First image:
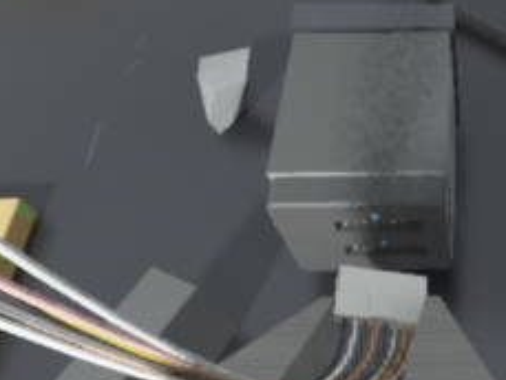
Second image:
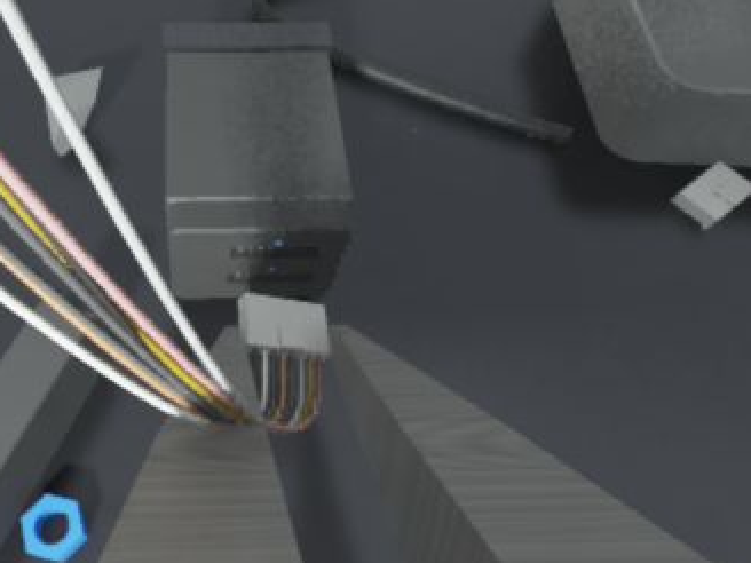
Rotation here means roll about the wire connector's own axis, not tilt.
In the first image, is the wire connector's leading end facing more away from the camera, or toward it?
Away

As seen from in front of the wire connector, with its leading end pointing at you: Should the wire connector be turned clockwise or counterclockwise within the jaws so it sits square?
Clockwise

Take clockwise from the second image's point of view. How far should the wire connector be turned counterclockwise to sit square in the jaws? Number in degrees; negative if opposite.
22

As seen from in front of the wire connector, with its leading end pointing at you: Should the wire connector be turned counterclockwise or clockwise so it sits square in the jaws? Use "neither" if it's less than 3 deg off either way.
Clockwise
